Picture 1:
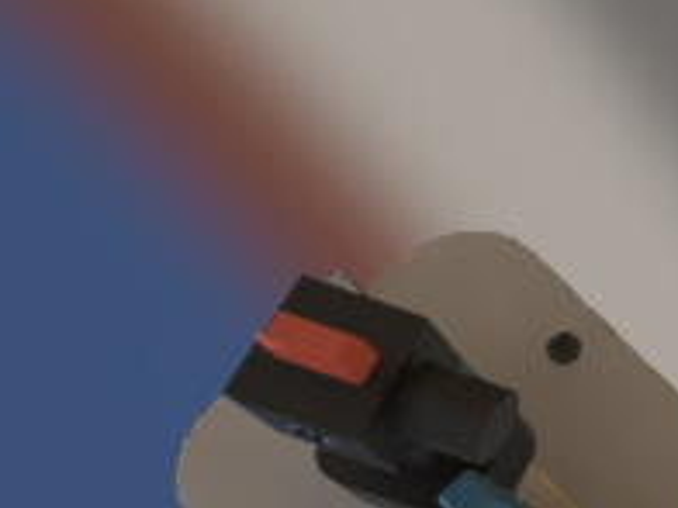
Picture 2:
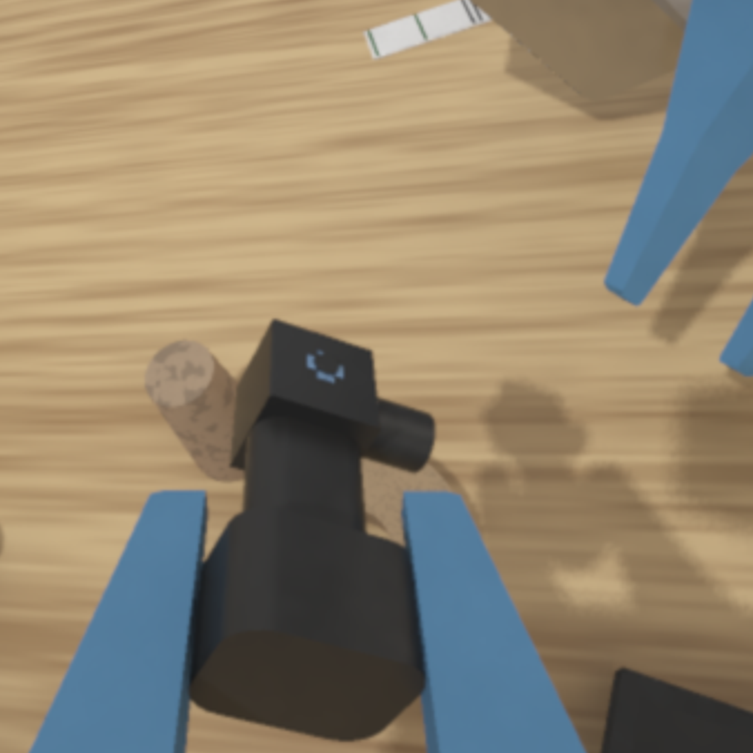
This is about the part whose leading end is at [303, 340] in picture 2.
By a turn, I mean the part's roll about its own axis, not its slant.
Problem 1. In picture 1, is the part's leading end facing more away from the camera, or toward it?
Toward
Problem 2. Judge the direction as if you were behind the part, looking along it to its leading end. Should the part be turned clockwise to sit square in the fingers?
No
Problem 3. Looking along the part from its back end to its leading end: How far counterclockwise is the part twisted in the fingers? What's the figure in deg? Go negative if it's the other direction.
-23
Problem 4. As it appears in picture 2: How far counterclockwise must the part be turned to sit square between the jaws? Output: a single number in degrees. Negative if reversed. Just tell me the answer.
23
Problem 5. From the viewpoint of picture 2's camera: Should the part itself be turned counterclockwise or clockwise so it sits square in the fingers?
Counterclockwise
